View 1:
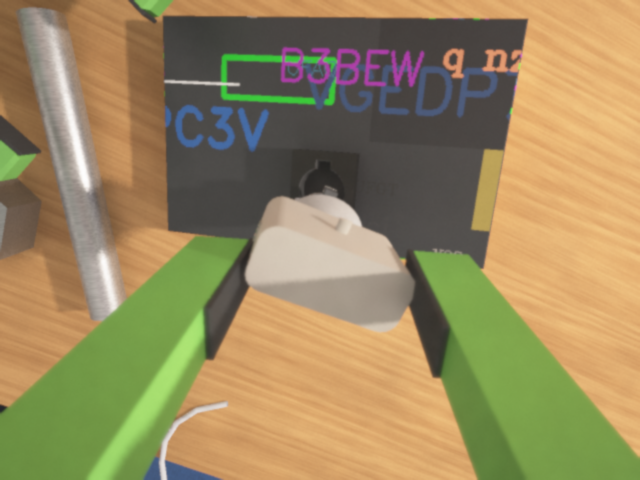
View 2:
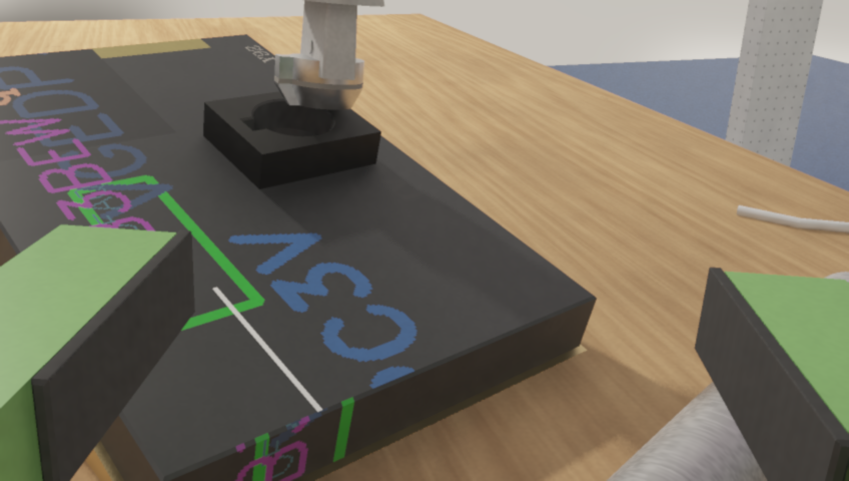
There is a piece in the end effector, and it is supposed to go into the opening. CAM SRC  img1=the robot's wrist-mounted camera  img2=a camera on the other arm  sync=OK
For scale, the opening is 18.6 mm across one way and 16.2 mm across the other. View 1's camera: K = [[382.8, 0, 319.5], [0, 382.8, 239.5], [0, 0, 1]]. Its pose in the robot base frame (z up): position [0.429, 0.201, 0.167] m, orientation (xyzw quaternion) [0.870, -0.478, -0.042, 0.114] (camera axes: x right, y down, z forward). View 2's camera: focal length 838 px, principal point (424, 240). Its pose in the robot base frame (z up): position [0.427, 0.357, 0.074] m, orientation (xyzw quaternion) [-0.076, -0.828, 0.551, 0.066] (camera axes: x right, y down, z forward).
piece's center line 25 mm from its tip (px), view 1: (323, 235)
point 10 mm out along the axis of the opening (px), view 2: (298, 71)
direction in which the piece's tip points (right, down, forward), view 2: [-0.09, 0.95, 0.29]
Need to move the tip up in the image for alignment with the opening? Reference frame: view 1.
yes
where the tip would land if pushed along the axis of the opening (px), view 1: (319, 210)
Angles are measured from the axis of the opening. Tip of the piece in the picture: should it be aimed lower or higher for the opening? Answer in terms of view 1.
lower
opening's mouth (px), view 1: (321, 191)
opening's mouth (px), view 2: (293, 116)
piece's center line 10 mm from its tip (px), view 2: (327, 55)
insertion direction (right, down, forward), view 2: [-0.18, 0.82, 0.54]
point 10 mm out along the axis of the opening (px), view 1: (315, 194)
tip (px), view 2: (324, 105)
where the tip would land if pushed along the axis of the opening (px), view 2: (323, 112)
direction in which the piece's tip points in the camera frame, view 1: [-0.06, -0.35, 0.94]
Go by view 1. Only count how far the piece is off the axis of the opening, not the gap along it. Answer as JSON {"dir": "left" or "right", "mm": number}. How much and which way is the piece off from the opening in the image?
{"dir": "left", "mm": 1}
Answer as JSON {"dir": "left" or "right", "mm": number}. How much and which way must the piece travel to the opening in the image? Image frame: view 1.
{"dir": "right", "mm": 1}
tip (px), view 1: (318, 211)
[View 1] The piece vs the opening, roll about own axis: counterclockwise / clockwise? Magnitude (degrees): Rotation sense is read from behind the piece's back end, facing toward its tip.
19.6° clockwise
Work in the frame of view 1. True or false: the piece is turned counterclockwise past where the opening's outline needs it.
False
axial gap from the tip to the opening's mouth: 2 mm
